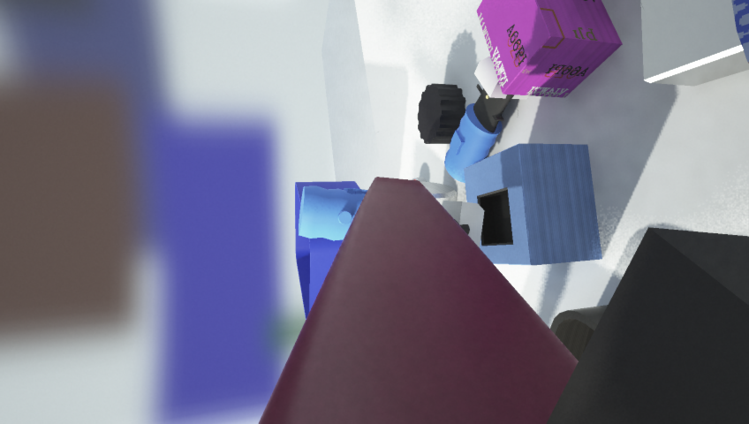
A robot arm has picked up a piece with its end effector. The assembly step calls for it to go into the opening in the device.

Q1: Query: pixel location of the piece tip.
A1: (471, 229)
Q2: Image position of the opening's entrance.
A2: (493, 218)
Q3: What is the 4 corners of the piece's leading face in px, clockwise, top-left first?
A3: (464, 208), (484, 210), (478, 252), (459, 246)
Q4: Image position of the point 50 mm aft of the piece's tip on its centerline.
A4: (326, 213)
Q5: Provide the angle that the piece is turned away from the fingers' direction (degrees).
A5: 81 degrees
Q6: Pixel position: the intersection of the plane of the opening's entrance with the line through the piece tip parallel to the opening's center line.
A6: (499, 227)
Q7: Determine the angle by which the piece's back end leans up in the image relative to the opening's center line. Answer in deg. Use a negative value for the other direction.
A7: 9
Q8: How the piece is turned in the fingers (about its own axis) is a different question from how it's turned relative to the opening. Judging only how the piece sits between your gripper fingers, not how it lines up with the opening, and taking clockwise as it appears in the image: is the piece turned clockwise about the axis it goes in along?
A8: No
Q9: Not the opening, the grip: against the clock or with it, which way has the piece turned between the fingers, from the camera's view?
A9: against
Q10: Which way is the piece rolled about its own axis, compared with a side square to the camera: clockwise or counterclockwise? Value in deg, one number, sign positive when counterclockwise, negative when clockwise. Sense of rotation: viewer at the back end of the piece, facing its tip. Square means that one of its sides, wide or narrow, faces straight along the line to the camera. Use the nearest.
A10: -3
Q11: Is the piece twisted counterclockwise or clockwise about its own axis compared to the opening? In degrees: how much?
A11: clockwise, 10 degrees
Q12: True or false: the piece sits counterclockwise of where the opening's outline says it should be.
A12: False.
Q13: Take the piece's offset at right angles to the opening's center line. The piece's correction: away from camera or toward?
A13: Away from the camera.
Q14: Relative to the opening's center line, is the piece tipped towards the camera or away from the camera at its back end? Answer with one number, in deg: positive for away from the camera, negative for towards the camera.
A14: 2
